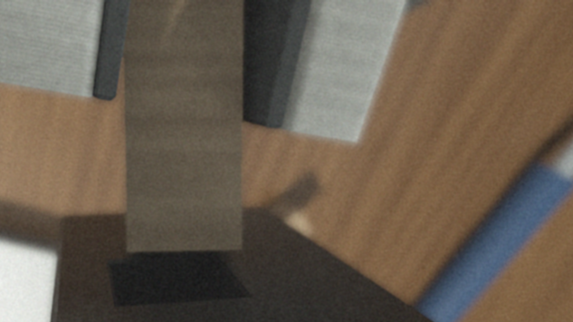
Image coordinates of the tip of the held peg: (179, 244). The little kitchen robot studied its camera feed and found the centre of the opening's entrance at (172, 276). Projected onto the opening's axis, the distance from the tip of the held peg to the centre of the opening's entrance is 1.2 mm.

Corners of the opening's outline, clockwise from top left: (109, 260), (214, 254), (247, 295), (118, 305)
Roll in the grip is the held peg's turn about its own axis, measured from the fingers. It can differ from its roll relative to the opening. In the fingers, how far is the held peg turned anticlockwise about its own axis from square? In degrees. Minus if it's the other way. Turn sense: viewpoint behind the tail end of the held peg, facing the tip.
-13
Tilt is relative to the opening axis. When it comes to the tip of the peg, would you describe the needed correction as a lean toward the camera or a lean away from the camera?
Away
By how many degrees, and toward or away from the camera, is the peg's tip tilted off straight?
12 degrees, toward the camera.
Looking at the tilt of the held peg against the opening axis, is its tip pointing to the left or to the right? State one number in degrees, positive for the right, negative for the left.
+1
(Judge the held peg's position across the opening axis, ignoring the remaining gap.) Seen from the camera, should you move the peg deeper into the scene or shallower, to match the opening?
Shallower
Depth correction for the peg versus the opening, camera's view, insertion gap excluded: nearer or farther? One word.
nearer
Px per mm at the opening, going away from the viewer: 4.2
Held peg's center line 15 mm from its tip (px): (178, 83)
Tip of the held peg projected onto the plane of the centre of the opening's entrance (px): (179, 255)
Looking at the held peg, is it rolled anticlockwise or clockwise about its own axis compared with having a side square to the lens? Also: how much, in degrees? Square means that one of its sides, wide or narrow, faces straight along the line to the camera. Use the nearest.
Anticlockwise, 5°
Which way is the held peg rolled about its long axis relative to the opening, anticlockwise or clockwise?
Clockwise
